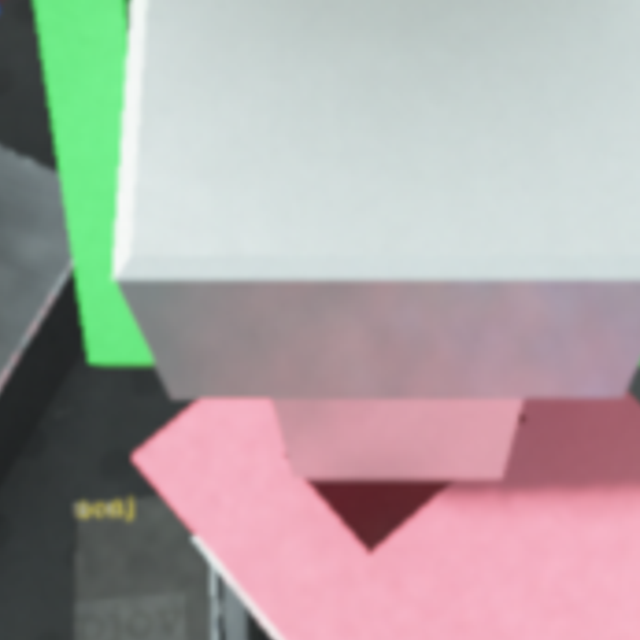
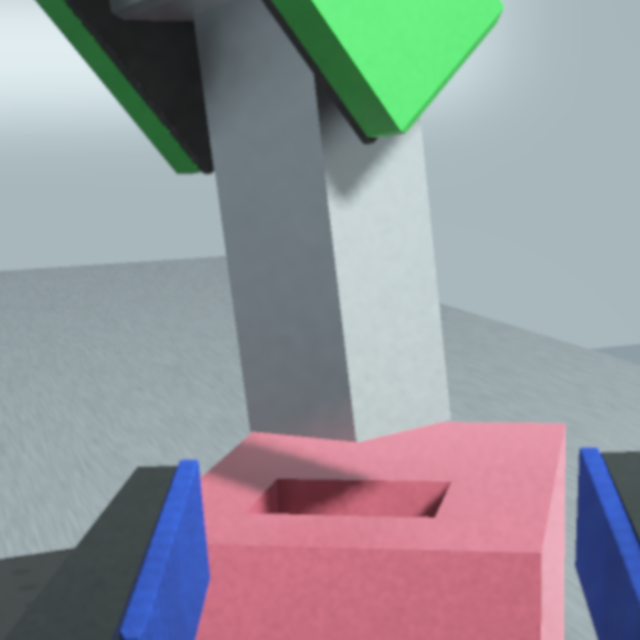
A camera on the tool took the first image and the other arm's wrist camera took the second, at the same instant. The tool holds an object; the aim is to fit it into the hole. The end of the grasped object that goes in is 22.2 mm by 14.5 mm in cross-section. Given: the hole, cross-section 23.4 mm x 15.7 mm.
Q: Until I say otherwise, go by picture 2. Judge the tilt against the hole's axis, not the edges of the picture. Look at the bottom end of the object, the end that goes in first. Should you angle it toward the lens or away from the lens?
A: away
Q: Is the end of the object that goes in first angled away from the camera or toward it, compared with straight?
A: toward
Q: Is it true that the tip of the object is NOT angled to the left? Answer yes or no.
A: yes
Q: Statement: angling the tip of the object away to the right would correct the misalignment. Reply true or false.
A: false
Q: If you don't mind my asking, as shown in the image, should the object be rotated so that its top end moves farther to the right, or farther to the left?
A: Its top end should move 4° farther to the right.
